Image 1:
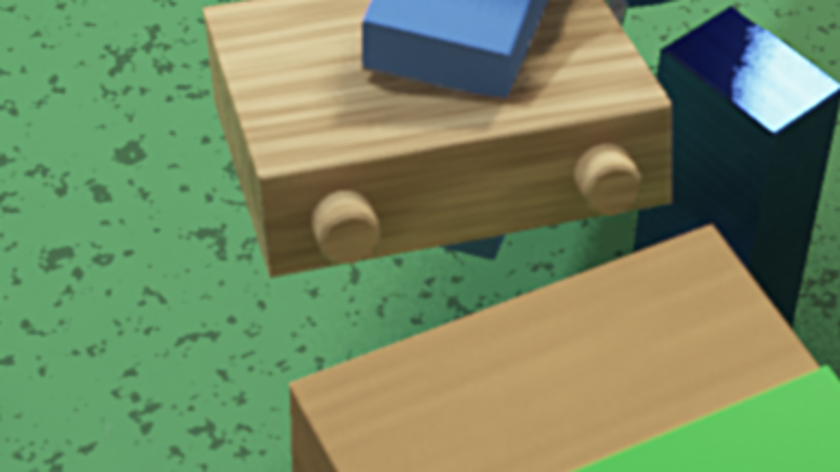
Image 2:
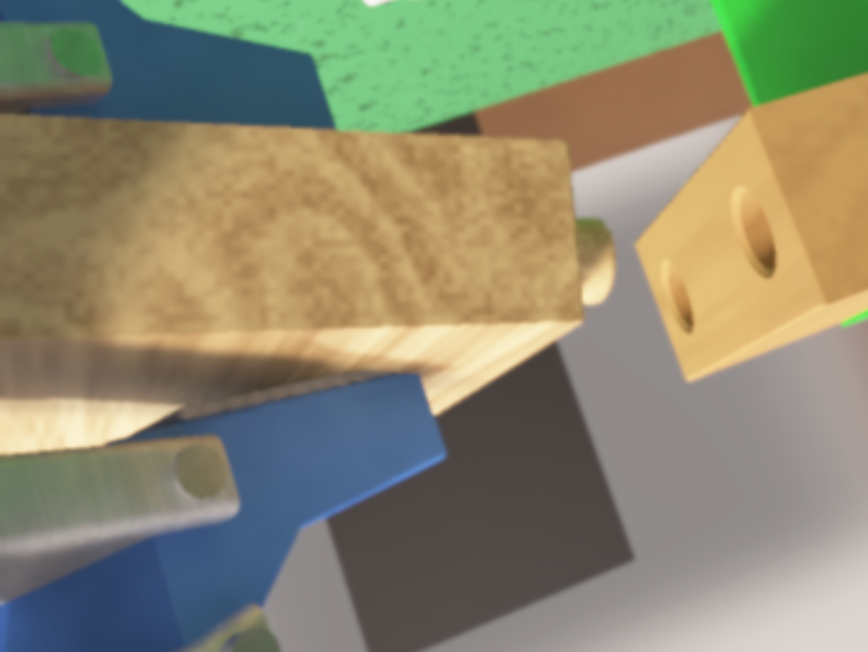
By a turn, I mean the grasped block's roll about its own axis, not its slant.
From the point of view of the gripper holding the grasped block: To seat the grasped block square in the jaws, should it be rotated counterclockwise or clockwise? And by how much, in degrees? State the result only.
Counterclockwise, 1°
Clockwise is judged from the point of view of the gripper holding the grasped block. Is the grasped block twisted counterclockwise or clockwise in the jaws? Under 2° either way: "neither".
neither
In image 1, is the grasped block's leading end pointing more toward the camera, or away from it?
Toward
